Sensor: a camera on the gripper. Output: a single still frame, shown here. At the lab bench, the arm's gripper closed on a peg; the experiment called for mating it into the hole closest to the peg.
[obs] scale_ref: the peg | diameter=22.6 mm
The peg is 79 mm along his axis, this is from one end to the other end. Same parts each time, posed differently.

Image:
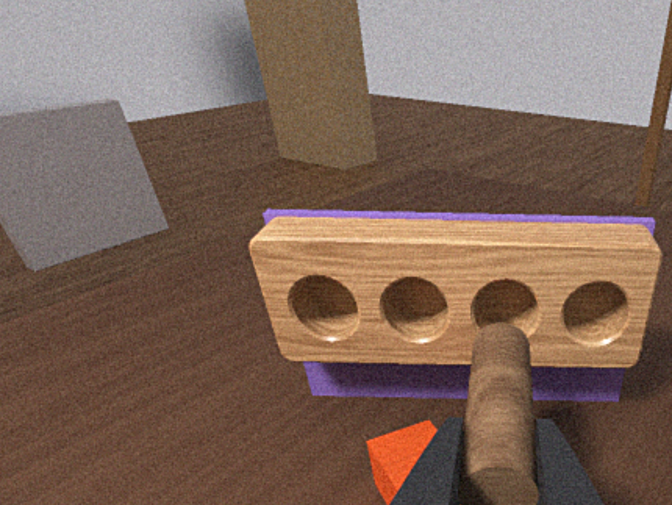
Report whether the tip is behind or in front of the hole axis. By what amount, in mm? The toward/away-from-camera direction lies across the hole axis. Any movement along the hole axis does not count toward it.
Behind, 0.5 mm
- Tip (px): [501, 348]

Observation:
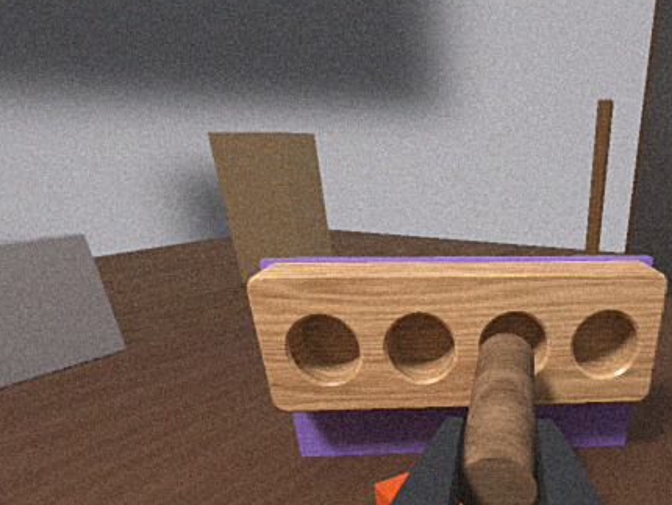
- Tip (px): [506, 359]

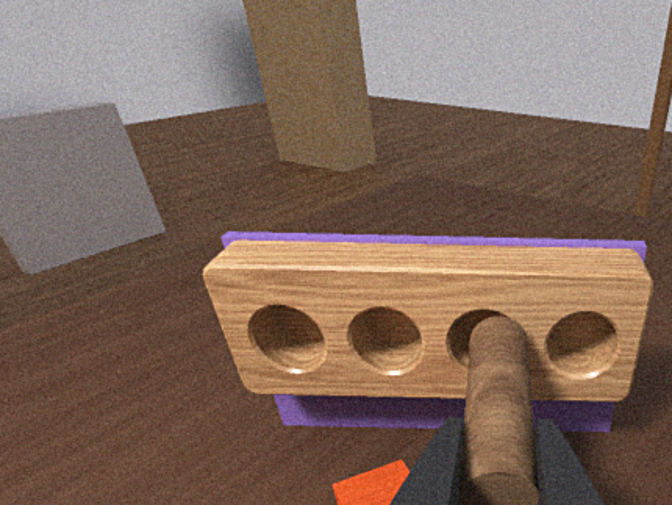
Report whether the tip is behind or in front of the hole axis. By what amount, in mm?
In front, 4.1 mm
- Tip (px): [498, 342]

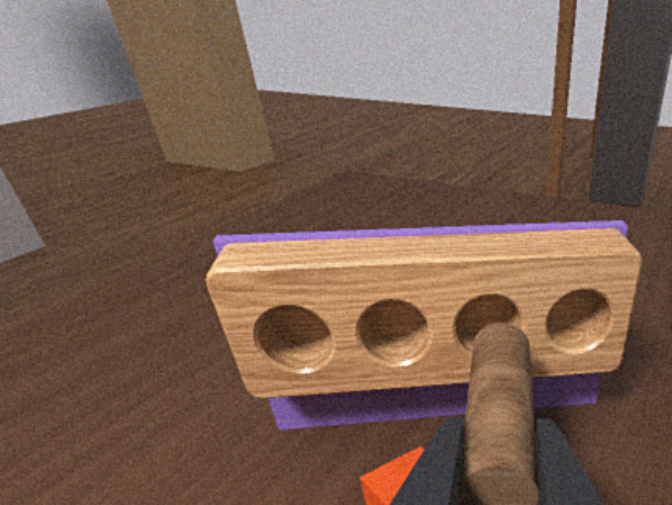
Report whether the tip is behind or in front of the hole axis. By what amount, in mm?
In front, 0.6 mm
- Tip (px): [501, 348]
